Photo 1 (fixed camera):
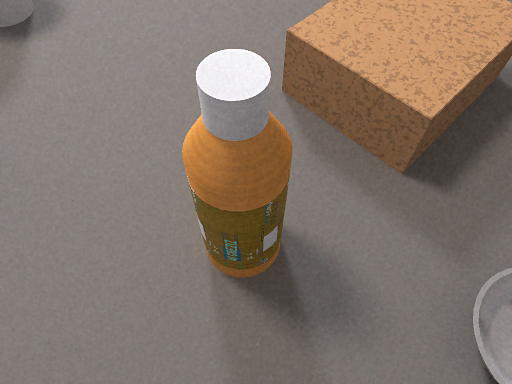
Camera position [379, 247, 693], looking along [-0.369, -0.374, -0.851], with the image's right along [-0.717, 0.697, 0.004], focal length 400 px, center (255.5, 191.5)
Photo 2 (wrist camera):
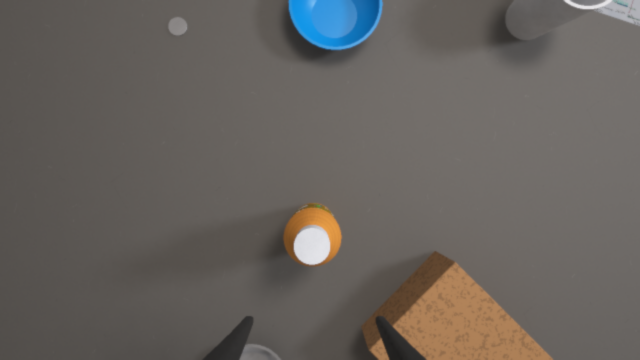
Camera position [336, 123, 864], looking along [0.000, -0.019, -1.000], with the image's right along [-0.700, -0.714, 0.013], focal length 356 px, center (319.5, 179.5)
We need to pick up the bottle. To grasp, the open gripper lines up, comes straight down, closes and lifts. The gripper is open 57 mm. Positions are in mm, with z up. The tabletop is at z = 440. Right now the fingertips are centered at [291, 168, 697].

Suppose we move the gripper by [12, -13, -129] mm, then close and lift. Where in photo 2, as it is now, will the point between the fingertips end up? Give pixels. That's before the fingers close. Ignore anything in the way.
[315, 240]

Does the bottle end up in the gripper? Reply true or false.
true

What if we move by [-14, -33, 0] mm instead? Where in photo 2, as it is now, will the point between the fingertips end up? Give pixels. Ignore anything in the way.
[384, 291]

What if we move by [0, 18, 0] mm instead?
[287, 347]

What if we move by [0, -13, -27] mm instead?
[331, 284]

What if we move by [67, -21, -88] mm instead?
[270, 186]
